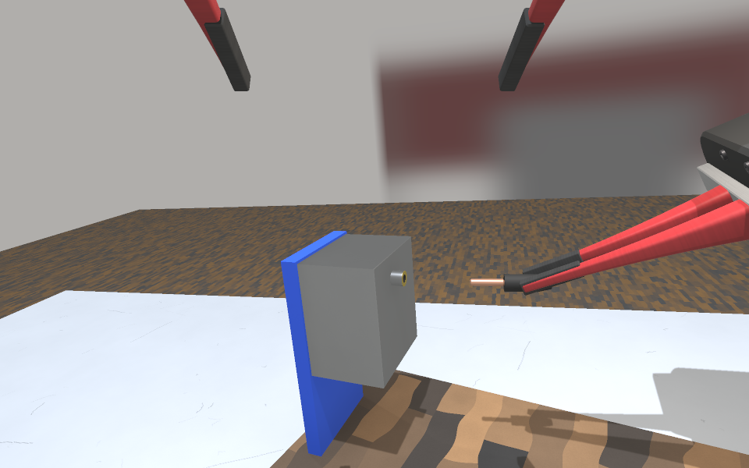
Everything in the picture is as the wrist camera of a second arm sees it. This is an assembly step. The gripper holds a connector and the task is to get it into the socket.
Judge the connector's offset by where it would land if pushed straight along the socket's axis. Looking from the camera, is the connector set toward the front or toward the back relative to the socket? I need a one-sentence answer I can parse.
It is set toward the back.

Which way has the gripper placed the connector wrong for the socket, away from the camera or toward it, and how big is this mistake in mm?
Away from the camera, 6.7 mm.

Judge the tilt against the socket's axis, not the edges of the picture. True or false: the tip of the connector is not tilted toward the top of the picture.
True

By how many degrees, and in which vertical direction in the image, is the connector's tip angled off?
4° down

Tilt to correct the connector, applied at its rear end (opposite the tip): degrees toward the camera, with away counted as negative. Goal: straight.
12°

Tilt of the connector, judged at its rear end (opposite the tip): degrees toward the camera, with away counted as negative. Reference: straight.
-12°

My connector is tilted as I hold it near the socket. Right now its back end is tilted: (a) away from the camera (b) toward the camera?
a
